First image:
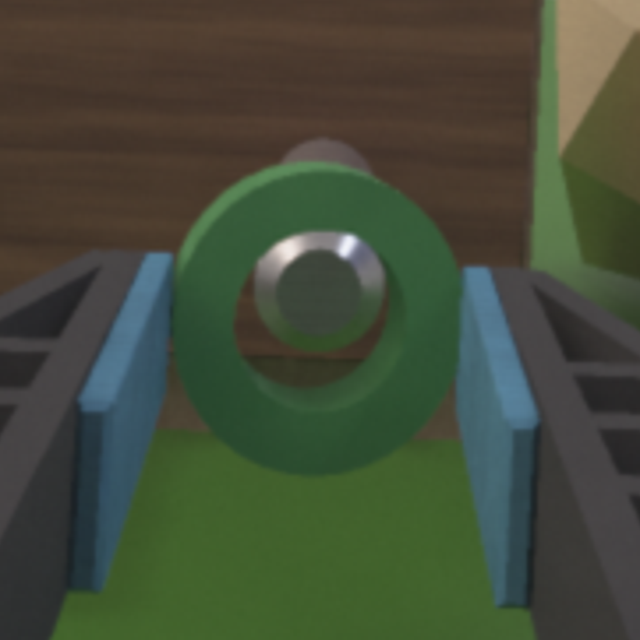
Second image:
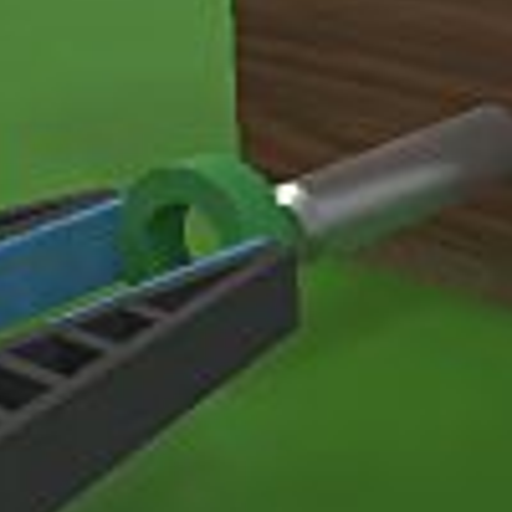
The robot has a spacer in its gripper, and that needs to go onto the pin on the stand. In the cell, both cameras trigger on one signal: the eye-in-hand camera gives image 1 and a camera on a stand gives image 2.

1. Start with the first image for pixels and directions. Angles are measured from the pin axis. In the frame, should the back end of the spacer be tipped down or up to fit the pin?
down
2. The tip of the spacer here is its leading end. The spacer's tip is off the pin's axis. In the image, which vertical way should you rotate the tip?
Up
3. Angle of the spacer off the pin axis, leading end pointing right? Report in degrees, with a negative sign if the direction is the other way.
-8
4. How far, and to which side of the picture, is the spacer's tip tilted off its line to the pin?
8° to the left
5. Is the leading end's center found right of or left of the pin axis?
left
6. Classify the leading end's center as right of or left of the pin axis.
left
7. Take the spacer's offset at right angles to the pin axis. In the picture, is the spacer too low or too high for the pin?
It's too high in the picture.
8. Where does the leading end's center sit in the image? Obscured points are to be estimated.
(308, 303)
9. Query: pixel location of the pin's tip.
(318, 292)
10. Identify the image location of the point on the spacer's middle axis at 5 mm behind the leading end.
(315, 313)
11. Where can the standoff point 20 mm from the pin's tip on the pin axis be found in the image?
(315, 360)
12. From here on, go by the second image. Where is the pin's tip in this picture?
(284, 229)
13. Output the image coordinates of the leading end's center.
(223, 237)
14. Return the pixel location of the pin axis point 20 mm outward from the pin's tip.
(178, 272)
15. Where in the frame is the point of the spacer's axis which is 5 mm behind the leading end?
(200, 245)
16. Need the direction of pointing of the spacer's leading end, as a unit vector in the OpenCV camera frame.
[0.69, -0.20, 0.70]
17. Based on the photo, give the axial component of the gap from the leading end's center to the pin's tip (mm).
10.6
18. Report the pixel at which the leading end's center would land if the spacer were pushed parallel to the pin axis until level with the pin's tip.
(279, 215)
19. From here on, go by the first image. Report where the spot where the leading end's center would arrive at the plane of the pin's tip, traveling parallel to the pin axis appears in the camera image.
(310, 271)
